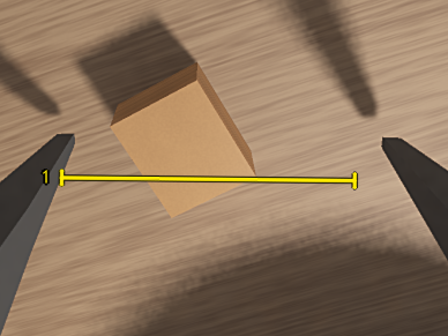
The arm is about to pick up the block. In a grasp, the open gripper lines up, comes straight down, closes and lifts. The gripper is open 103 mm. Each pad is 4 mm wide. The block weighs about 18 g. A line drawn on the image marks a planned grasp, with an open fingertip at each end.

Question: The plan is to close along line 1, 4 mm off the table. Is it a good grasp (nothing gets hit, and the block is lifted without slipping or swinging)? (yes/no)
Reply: no
